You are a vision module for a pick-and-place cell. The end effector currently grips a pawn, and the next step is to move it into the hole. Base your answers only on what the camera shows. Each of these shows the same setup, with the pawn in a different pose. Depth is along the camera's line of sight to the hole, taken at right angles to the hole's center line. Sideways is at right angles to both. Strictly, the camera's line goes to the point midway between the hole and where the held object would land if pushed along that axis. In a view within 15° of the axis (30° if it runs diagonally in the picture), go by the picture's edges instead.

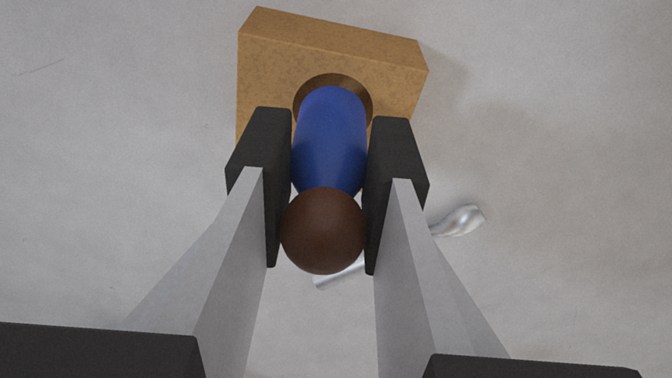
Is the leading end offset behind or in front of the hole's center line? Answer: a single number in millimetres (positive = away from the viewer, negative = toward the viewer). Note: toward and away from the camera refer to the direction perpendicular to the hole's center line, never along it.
0.0

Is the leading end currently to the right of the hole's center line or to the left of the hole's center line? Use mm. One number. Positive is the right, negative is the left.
0.0
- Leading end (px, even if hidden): (332, 116)
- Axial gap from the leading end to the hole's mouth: 2.7 mm

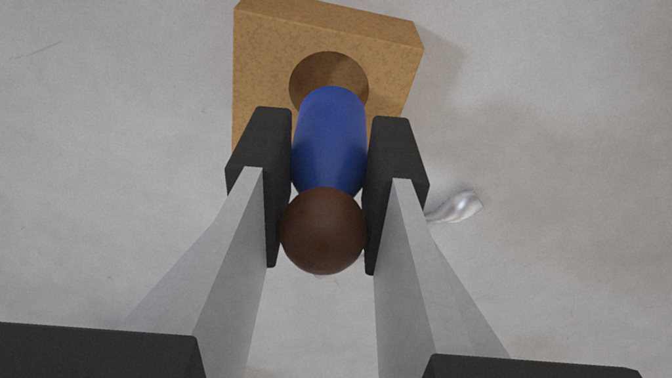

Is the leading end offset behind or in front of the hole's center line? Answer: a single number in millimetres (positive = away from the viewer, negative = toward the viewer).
+4.4

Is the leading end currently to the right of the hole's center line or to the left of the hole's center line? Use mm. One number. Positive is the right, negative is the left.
+1.7
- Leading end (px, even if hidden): (332, 115)
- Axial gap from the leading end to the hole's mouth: 6.8 mm

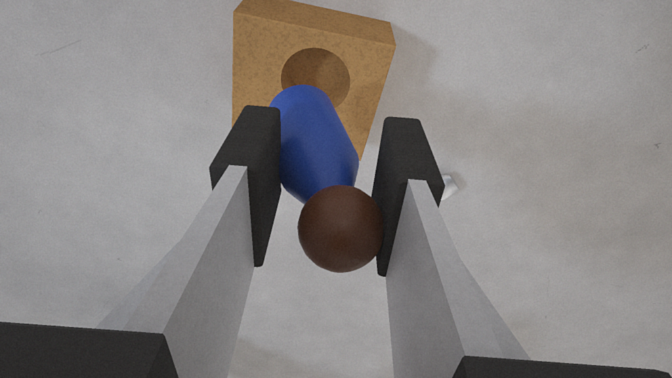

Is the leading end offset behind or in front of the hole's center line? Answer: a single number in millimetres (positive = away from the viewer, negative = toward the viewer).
-1.2

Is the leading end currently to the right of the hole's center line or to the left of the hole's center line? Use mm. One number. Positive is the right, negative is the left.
-2.8
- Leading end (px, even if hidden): (300, 115)
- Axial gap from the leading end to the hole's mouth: 25.4 mm

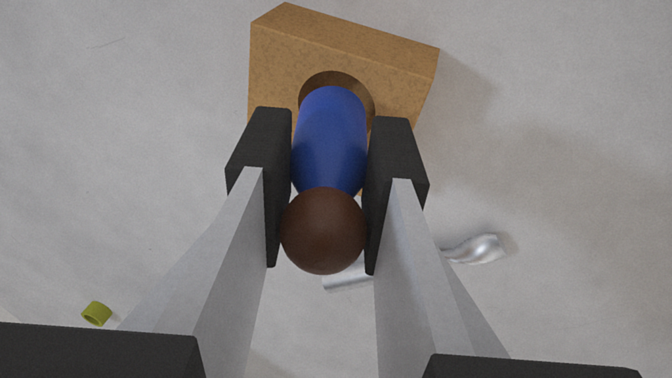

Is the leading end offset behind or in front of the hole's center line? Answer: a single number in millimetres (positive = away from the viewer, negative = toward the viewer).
+0.3
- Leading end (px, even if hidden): (332, 116)
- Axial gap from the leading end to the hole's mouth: 3.3 mm

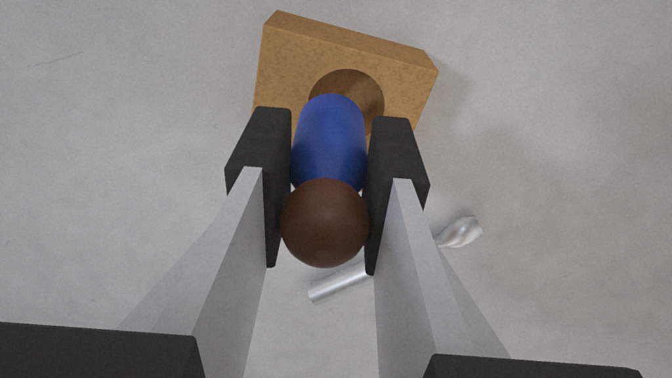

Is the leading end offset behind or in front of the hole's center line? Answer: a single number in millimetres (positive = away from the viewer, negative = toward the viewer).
+2.0

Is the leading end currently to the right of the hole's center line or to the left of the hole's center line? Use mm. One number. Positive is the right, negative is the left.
-4.4
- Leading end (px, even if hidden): (331, 124)
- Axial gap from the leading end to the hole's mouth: 8.4 mm

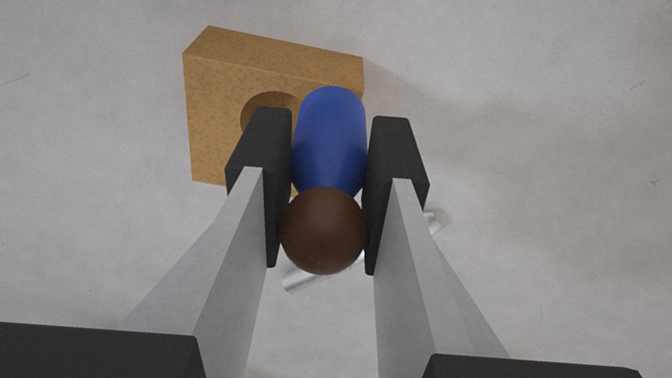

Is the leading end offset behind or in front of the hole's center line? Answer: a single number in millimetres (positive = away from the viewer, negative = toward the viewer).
-10.2

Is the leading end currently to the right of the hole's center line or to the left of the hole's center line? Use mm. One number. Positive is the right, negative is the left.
+15.6
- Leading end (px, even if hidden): (332, 116)
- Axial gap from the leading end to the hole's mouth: 4.4 mm

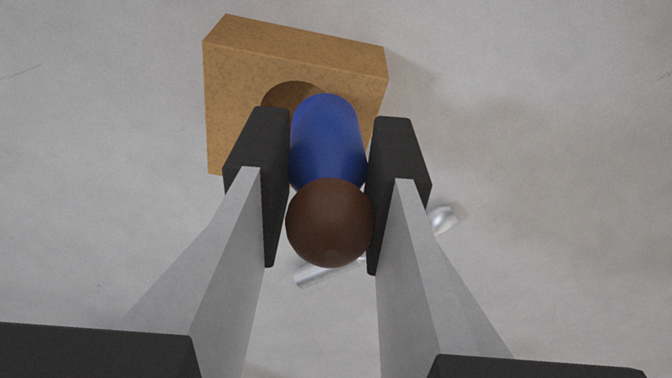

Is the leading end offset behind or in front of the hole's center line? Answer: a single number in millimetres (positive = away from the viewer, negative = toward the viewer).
-2.0

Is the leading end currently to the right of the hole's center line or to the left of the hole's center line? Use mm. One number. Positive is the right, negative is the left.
+8.3
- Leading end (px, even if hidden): (325, 124)
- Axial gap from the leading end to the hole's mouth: 4.5 mm

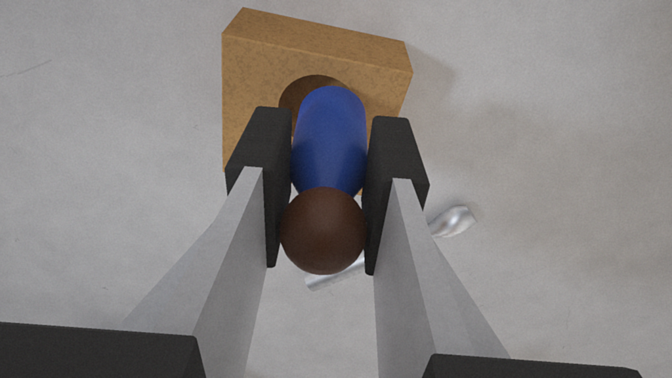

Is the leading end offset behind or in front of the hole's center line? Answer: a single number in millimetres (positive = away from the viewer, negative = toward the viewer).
-0.8

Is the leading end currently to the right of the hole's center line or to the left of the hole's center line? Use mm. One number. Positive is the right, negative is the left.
+4.2
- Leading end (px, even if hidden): (332, 115)
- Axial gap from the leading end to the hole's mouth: 2.2 mm
